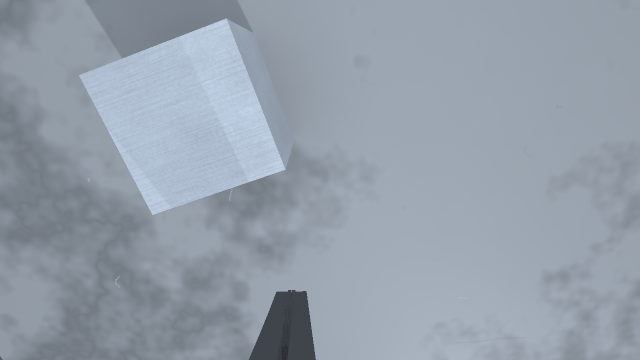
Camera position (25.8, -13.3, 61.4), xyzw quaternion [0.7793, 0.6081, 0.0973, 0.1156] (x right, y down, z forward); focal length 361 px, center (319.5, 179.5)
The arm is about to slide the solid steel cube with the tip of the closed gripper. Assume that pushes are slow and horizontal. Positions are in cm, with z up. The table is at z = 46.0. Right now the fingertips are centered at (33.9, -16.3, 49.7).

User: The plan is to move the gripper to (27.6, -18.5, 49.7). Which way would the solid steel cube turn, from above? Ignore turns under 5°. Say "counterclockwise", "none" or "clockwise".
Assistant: clockwise

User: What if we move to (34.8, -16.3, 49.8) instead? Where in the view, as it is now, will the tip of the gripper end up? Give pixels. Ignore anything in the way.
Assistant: (298, 326)

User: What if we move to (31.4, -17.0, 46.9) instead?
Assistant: (265, 221)

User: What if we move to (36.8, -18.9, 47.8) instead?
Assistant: (256, 342)

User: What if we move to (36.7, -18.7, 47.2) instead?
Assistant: (263, 332)

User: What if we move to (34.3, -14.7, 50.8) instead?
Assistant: (338, 324)

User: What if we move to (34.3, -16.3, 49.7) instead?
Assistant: (294, 313)

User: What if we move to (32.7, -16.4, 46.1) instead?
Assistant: (288, 234)
